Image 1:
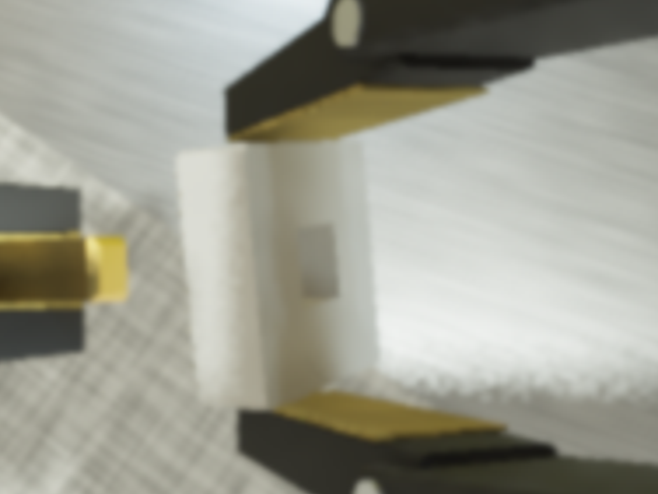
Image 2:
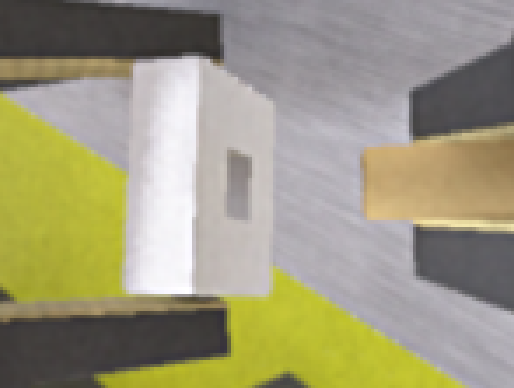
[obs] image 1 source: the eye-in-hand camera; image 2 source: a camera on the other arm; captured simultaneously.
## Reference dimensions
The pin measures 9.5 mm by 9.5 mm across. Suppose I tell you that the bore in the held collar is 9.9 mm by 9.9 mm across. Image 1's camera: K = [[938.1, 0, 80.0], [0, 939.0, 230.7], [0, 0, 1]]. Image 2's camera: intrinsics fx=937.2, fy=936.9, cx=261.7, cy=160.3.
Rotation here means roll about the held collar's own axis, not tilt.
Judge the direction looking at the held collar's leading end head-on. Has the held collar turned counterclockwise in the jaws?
No
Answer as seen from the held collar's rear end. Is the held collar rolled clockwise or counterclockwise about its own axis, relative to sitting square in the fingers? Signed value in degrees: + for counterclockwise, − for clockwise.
+6.3
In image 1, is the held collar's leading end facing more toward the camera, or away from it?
Away
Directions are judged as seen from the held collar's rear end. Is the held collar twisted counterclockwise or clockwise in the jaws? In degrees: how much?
6.3° counterclockwise
